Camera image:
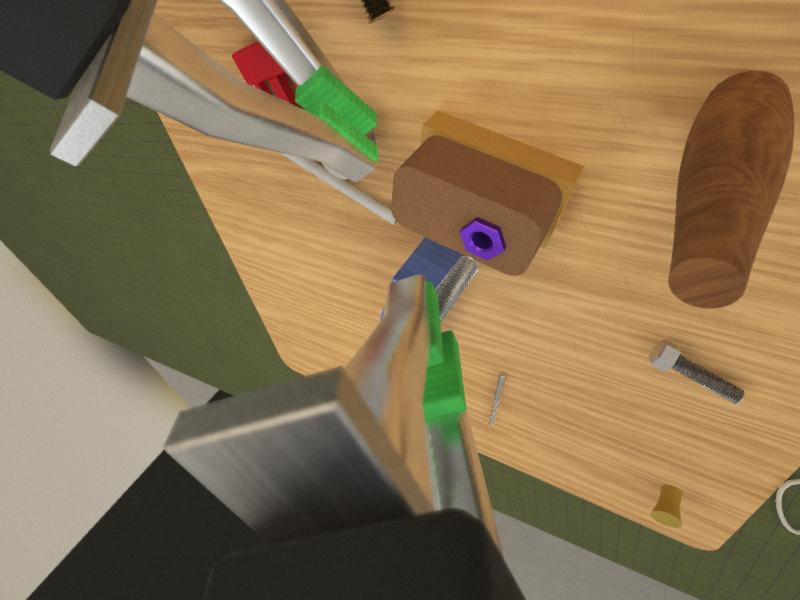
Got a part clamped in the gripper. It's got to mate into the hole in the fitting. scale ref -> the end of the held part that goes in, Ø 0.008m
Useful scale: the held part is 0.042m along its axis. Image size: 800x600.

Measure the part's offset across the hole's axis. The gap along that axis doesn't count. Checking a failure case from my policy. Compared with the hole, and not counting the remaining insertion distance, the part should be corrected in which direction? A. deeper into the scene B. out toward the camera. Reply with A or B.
A
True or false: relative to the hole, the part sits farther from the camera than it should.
False
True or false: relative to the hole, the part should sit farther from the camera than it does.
True
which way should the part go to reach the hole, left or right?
left
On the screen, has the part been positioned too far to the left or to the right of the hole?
It has been positioned too far to the right.
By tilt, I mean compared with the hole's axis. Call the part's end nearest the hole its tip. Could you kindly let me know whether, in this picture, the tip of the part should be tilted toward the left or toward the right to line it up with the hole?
The tip should be tilted toward the left.
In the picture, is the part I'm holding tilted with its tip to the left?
No
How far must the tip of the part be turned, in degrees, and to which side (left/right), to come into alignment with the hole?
2 degrees, left
